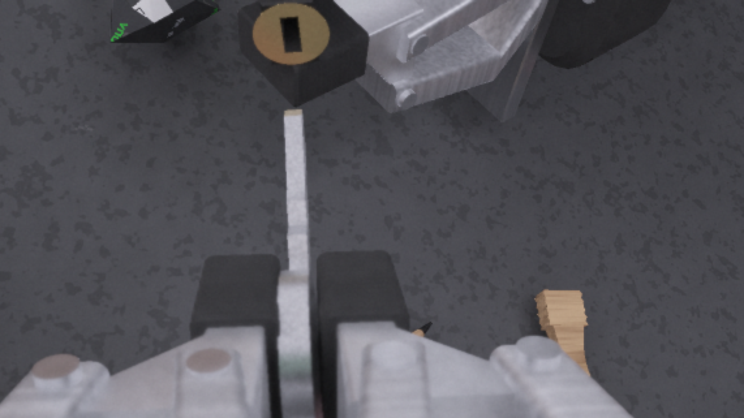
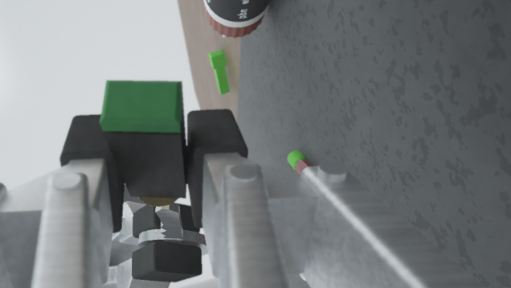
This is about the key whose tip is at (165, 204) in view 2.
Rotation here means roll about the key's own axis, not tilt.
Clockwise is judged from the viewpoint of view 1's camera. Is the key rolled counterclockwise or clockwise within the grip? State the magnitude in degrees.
5° counterclockwise
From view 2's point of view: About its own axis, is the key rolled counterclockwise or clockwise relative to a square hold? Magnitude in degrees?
5° clockwise
